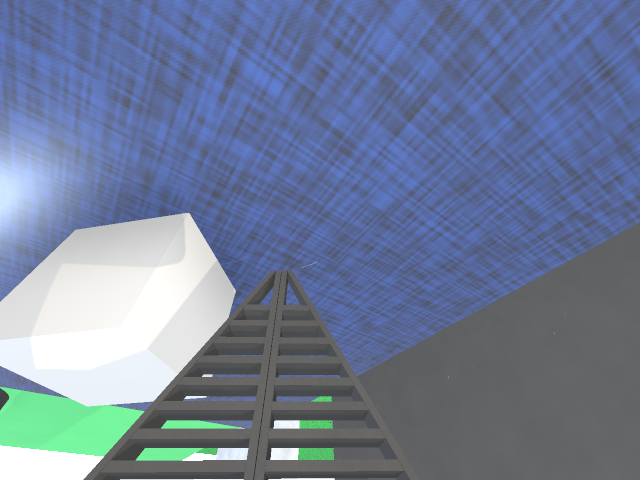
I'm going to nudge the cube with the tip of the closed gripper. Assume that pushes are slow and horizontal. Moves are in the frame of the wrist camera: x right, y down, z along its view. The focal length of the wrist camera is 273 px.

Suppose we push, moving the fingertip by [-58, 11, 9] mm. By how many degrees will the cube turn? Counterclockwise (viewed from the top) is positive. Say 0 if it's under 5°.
26
